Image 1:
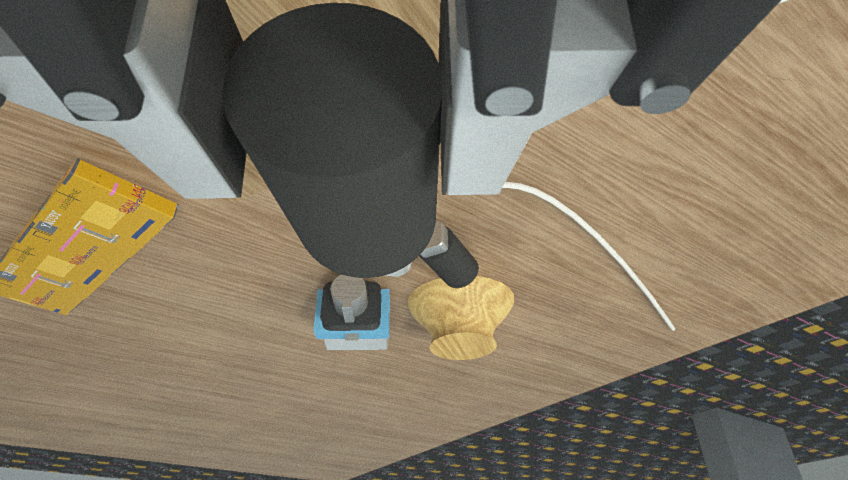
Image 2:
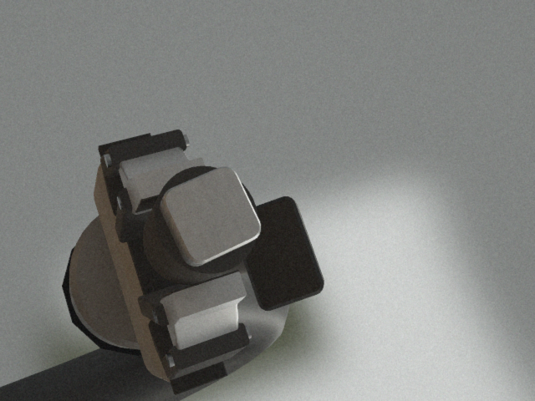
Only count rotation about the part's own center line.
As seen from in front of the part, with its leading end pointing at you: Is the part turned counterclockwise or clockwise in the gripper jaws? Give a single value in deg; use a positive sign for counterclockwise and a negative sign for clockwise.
7.6
